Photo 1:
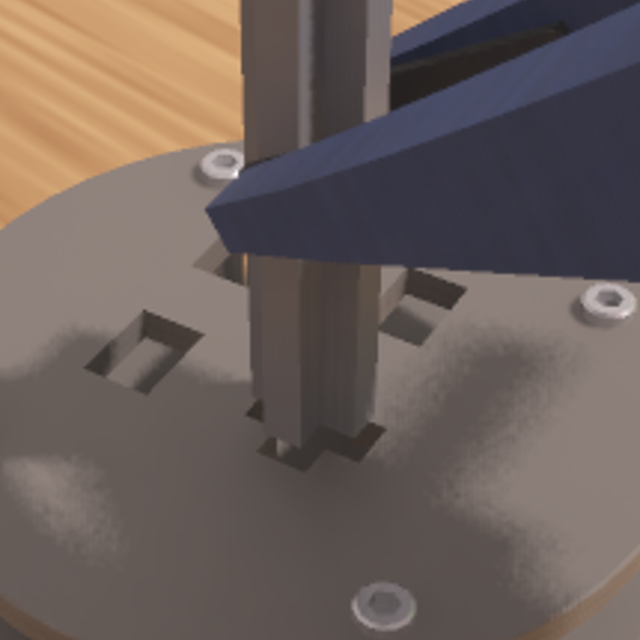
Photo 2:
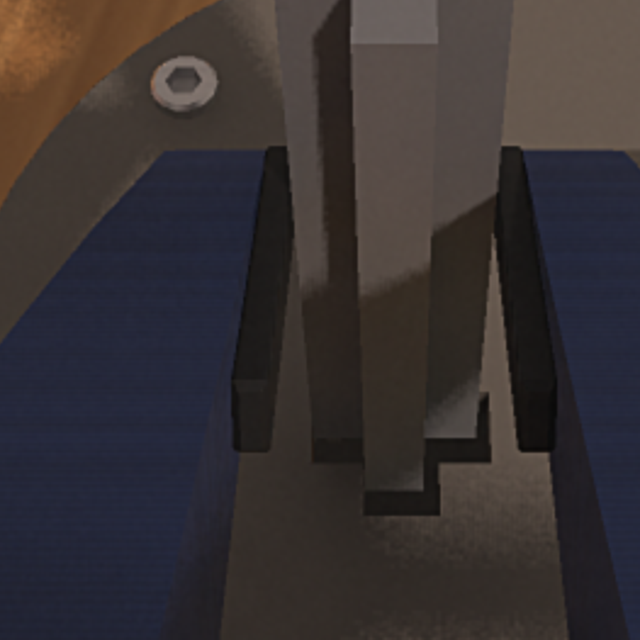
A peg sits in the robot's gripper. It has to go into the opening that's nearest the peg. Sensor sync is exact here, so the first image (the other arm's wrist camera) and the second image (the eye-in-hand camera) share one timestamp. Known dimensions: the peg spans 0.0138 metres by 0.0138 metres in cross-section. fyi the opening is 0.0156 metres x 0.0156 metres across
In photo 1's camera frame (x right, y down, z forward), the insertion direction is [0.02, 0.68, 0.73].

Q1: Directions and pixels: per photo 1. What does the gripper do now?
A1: It's lined up and straight, so push it straight in.
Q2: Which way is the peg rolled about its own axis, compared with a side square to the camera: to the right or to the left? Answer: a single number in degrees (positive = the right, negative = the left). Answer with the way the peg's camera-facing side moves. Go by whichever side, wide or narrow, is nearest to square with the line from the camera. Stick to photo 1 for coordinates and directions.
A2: -30
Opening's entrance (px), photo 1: [315, 421]
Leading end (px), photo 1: [312, 404]
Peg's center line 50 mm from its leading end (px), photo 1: [315, 20]
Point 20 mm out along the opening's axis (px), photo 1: [316, 289]
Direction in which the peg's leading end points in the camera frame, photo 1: [0.02, 0.68, 0.73]
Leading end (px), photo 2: [394, 411]
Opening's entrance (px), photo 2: [401, 427]
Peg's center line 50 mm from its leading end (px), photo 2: [394, 80]
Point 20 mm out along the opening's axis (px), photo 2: [401, 321]
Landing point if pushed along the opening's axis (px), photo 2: [394, 427]
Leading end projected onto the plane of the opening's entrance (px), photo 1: [312, 424]
